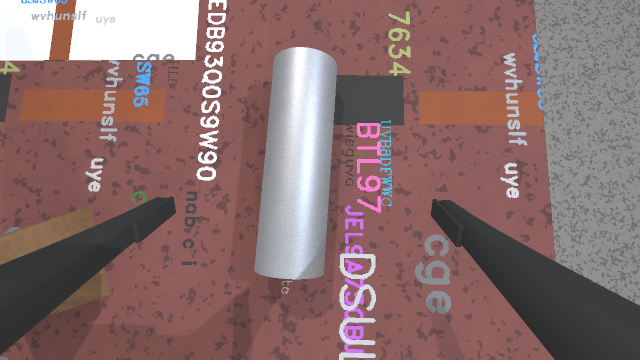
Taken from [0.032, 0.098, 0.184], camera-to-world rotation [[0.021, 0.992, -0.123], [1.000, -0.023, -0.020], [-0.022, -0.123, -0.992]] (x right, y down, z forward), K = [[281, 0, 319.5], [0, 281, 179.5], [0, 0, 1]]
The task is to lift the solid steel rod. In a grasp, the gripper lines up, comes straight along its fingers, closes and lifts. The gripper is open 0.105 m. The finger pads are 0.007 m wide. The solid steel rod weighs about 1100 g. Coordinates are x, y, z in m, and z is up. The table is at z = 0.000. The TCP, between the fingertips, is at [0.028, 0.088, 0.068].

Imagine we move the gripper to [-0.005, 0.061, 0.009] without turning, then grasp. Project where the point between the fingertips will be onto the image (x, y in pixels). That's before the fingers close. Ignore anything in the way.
[266, 158]

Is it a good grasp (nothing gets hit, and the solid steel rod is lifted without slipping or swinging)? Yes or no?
Yes

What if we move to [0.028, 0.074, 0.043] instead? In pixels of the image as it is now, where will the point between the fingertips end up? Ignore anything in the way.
[276, 208]

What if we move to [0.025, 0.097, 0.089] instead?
[321, 195]

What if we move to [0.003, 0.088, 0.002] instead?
[310, 170]

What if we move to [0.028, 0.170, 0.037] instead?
[466, 204]

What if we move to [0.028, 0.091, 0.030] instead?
[311, 207]

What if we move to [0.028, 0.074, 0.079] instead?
[259, 205]

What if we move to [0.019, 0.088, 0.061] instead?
[303, 186]

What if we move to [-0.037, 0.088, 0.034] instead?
[305, 92]
